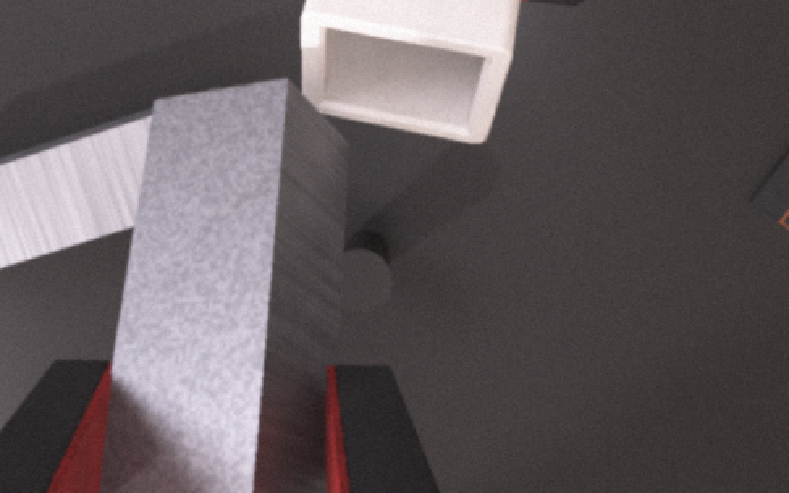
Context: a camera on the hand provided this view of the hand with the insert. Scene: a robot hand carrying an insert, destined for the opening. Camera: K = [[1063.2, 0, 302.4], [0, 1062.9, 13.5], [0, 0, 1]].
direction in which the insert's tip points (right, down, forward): [0.07, -0.85, 0.53]

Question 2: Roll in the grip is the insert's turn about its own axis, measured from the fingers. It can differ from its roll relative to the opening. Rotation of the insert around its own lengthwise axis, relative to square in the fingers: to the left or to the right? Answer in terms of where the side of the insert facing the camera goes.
left
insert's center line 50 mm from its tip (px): [220, 449]

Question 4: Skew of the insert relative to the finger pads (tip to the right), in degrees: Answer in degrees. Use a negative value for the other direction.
3
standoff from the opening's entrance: 0.68 cm

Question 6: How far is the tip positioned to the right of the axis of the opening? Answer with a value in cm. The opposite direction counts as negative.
-2.08

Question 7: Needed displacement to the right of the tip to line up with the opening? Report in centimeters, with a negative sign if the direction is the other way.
2.08

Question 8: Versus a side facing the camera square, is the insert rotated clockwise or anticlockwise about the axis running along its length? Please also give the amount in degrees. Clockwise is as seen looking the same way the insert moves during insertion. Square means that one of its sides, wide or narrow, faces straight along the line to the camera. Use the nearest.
anticlockwise, 30°
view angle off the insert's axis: 64°
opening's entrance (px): [398, 83]

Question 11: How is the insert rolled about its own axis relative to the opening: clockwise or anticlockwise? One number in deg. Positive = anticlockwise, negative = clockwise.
24

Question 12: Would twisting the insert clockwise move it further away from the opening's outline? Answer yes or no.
No

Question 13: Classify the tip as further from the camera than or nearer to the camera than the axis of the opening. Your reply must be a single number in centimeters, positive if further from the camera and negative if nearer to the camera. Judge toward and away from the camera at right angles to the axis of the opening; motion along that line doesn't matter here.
1.05

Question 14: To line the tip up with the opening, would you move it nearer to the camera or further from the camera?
nearer
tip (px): [254, 119]
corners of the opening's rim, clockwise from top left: [324, 29], [485, 59], [465, 133], [323, 104]
